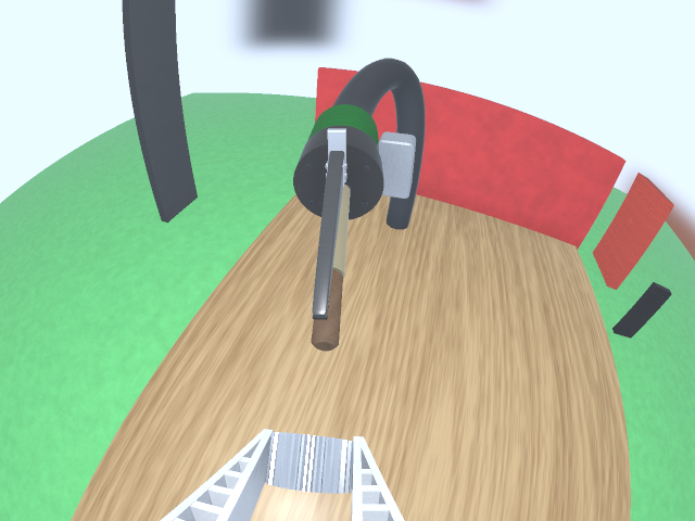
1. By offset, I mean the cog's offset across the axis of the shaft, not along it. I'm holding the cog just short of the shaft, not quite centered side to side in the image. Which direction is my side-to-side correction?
Rightward.
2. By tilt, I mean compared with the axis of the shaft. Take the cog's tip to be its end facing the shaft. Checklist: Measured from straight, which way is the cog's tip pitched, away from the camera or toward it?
The tip is pitched 4° toward the camera.
